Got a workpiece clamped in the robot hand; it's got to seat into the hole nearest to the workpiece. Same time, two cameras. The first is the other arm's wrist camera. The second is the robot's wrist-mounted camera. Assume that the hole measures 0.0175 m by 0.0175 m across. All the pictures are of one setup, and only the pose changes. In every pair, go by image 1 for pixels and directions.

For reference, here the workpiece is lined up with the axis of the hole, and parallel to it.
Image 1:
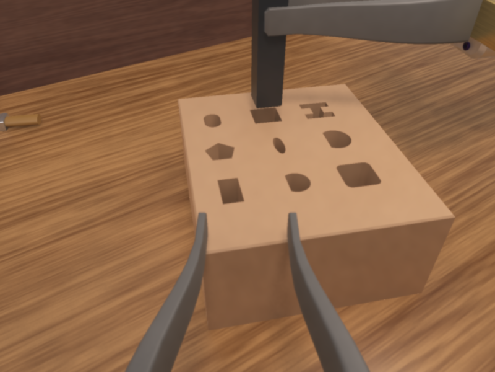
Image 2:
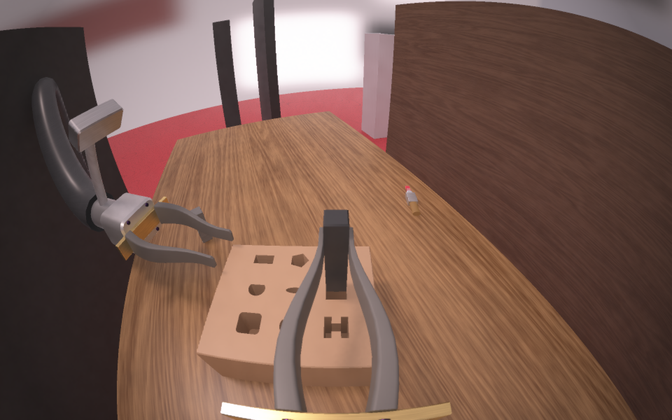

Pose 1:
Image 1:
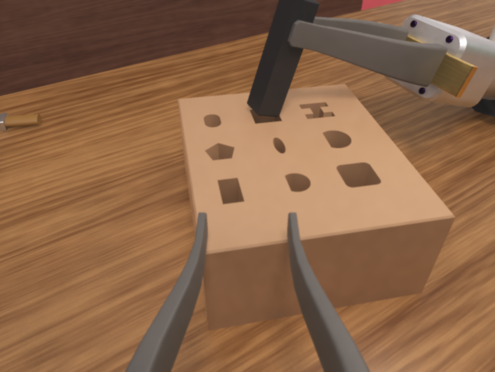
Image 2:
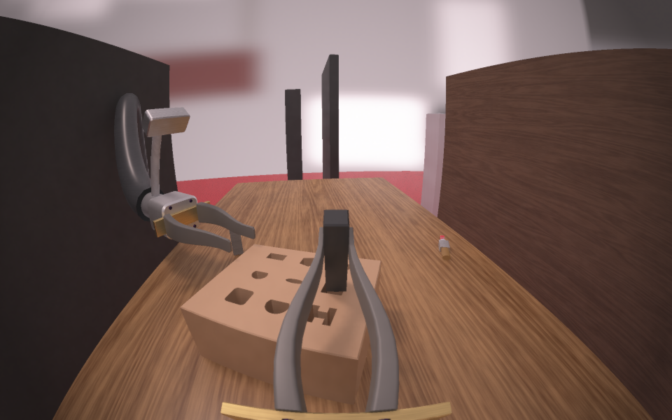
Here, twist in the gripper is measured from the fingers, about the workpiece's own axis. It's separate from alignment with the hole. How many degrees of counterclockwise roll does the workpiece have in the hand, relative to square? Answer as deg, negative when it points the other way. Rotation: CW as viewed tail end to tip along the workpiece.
0

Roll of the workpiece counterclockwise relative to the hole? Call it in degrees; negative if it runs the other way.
15
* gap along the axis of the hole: 2.4 mm

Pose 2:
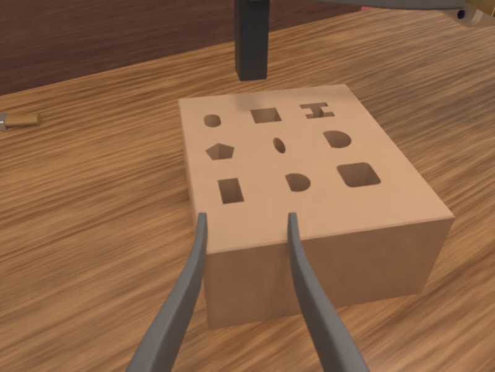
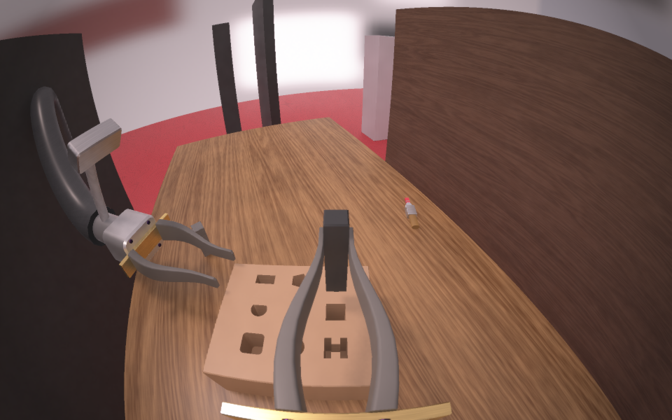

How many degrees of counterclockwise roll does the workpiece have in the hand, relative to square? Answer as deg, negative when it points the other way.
0

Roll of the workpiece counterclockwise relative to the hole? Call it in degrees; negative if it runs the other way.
0
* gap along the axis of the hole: 28.4 mm

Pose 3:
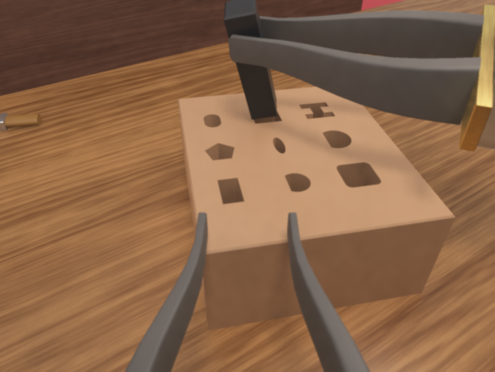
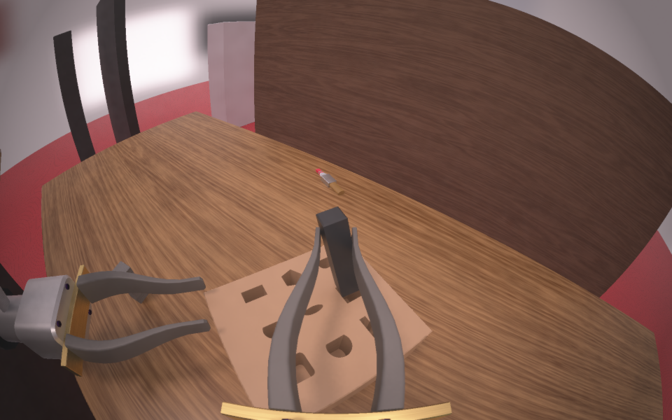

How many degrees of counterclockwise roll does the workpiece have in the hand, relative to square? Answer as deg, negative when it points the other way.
21

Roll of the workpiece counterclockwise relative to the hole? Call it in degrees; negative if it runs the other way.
-13
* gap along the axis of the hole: 5.0 mm

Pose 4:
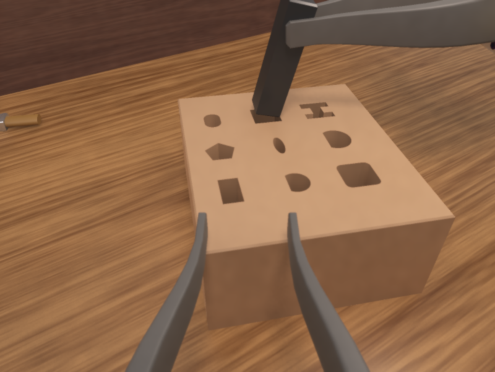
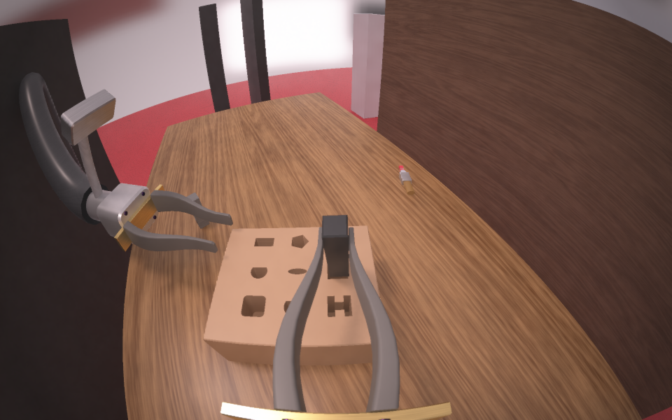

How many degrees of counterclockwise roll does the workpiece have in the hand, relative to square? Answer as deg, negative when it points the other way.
0

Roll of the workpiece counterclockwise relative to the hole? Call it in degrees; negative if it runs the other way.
-3
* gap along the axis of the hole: 3.2 mm

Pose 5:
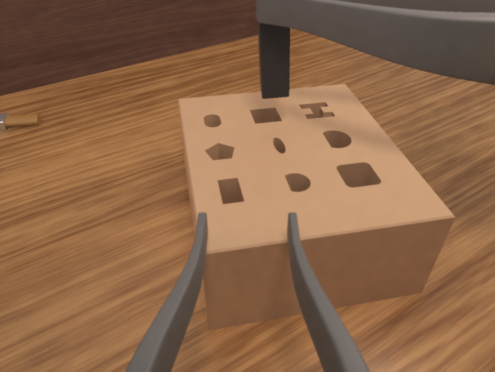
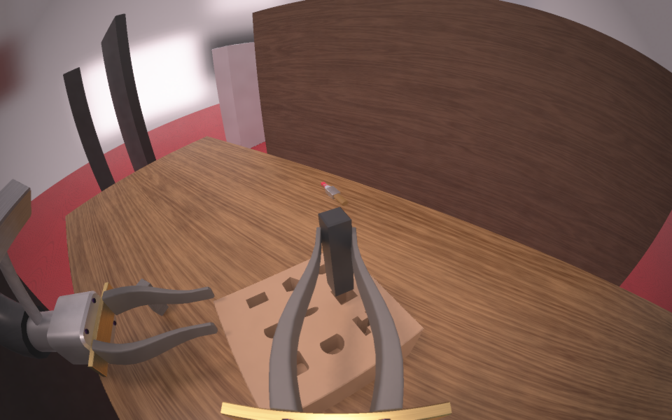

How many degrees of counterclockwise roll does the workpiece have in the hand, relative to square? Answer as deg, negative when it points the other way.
25

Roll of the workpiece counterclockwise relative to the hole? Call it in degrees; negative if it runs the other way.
-8
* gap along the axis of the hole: 19.3 mm
